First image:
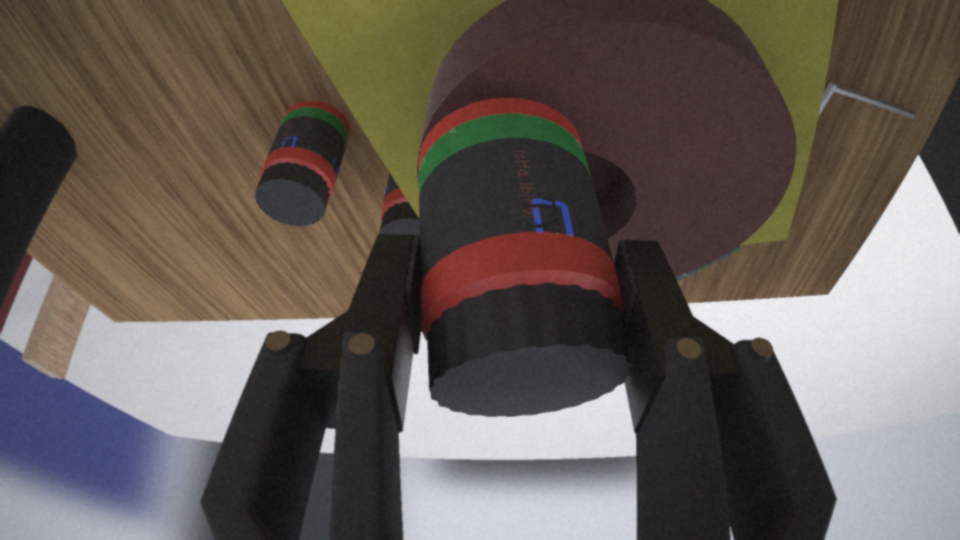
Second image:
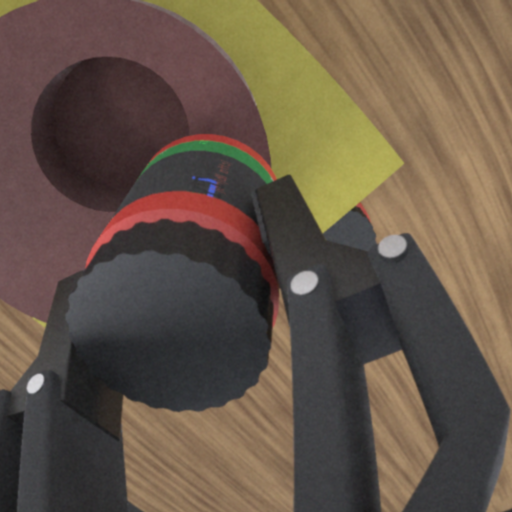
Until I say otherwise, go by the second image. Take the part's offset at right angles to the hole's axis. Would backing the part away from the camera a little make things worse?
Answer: Yes
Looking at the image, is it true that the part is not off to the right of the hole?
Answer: No
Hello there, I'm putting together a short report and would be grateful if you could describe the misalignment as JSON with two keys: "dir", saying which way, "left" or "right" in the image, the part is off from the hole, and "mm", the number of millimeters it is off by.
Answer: {"dir": "right", "mm": 35.8}
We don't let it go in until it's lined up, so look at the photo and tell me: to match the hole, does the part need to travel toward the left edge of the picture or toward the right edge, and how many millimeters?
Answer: Toward the left edge, 35.8 mm
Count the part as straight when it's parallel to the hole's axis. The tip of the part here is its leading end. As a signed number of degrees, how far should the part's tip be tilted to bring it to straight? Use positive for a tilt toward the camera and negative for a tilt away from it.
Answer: -5°
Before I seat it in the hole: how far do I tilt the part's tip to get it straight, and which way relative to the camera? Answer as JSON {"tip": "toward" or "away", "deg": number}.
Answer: {"tip": "away", "deg": 5}
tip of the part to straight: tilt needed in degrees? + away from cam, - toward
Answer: +5°
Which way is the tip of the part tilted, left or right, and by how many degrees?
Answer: Right, 5 degrees
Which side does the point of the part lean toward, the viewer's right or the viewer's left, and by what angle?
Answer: The viewer's right, 5°
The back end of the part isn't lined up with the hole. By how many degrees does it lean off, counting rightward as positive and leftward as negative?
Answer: -5°
